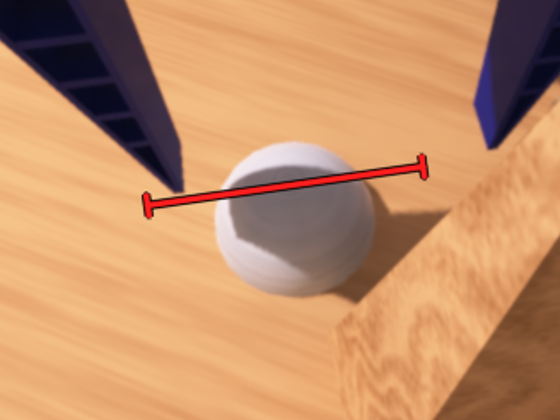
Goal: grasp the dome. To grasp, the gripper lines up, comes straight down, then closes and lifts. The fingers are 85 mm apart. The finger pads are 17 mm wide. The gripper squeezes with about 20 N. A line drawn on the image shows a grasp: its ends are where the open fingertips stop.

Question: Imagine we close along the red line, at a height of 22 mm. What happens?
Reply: It slips out of the fingers as they lift.
